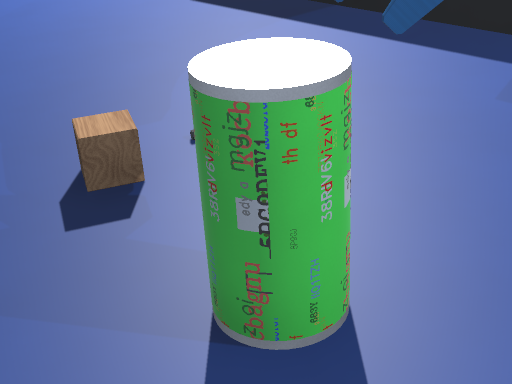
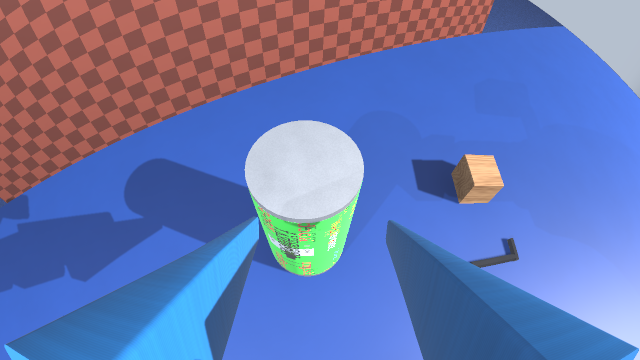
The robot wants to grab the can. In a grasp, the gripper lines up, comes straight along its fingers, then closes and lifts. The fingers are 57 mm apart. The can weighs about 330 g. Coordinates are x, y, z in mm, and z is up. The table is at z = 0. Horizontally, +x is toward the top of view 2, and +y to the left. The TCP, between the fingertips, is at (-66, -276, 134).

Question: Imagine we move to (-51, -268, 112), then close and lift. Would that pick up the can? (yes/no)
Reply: no
